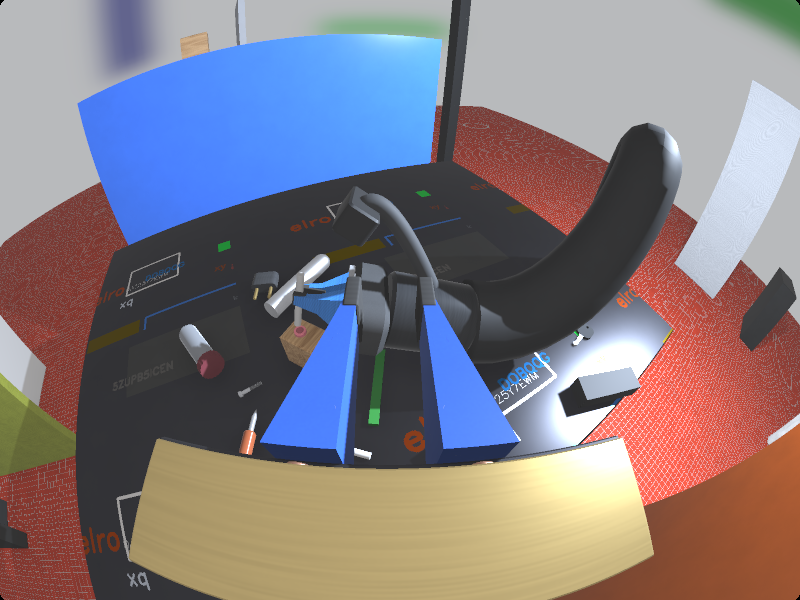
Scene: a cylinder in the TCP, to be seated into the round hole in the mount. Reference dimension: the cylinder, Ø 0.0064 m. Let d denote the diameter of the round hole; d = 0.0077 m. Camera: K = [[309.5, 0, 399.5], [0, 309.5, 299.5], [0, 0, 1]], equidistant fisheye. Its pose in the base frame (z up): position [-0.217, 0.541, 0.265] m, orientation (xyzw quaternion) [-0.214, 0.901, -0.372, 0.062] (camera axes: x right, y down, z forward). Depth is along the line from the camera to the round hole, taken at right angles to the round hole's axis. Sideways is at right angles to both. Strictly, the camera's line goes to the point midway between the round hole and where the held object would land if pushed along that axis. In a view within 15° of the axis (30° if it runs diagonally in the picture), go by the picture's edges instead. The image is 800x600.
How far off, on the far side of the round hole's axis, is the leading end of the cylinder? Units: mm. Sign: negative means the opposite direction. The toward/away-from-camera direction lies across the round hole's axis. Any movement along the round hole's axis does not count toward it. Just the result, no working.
-0.6
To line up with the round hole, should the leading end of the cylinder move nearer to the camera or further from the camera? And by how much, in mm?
0.6 mm further
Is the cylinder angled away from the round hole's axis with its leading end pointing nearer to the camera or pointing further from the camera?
nearer
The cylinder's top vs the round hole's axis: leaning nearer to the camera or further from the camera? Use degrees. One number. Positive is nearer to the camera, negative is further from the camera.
-5
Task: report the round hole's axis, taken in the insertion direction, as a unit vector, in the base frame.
[0.00, 0.00, -1.00]
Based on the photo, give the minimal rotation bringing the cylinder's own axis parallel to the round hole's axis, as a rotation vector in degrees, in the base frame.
[-14, 6, 0]
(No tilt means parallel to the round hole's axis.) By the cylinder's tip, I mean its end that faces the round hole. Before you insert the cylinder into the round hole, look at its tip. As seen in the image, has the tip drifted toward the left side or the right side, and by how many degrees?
The left side, 15 degrees
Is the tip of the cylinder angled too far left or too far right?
Too far left
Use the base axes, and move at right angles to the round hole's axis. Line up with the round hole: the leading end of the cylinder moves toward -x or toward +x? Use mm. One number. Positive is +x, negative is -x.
0.3
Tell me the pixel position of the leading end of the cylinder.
[297, 324]
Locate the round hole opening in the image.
[299, 330]
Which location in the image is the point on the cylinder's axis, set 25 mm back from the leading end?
[298, 302]
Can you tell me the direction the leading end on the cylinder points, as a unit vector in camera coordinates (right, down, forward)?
[-0.24, 0.80, 0.56]
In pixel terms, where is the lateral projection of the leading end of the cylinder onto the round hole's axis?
[297, 323]
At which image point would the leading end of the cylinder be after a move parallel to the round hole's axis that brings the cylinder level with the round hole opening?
[299, 330]
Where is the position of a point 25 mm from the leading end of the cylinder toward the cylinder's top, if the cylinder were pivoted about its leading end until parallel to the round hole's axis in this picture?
[291, 305]
